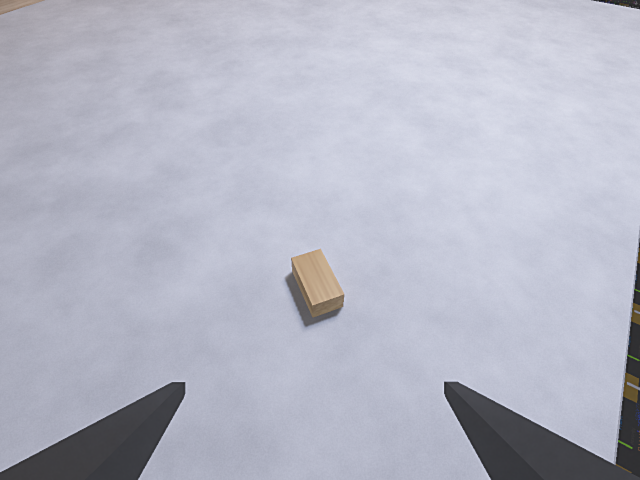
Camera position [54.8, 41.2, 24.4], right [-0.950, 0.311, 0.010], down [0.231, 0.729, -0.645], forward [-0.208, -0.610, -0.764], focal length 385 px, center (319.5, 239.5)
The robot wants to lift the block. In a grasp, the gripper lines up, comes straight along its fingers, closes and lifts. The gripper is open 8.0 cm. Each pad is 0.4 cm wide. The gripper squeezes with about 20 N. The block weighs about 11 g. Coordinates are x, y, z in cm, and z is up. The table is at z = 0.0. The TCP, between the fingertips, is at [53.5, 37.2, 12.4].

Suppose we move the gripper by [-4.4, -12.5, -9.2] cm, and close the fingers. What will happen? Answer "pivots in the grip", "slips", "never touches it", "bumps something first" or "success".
never touches it

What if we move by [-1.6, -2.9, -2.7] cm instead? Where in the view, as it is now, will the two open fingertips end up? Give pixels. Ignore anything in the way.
[235, 331] and [426, 330]
